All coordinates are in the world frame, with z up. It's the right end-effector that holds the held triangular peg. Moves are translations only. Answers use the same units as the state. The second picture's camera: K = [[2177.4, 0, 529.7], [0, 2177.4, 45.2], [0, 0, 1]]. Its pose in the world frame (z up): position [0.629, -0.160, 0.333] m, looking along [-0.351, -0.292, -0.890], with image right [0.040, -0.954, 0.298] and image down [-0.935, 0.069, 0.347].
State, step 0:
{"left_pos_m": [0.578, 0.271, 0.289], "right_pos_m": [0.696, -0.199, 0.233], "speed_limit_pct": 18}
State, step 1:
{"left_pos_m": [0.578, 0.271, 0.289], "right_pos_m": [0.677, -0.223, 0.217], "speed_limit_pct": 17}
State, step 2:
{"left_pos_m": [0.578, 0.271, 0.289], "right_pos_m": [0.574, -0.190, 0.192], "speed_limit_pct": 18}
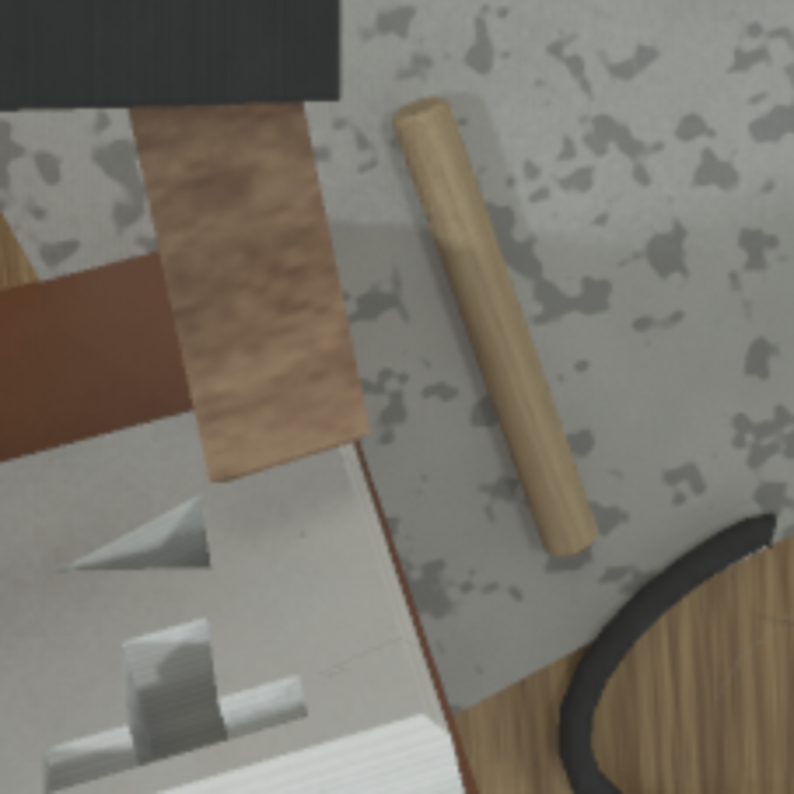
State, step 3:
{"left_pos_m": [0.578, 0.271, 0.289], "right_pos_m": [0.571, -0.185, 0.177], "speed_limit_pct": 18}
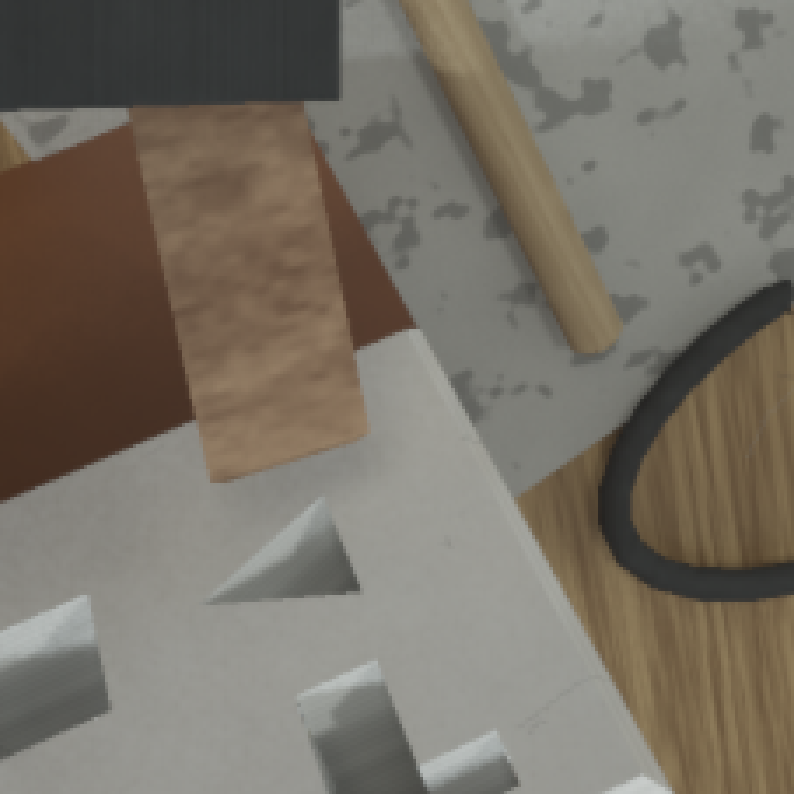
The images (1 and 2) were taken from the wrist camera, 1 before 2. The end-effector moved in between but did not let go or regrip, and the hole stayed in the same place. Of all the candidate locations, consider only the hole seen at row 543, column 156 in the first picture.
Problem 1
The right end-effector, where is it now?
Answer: [0.571, -0.185, 0.177]
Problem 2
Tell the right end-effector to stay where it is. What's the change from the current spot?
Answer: [0.000, 0.000, 0.000]
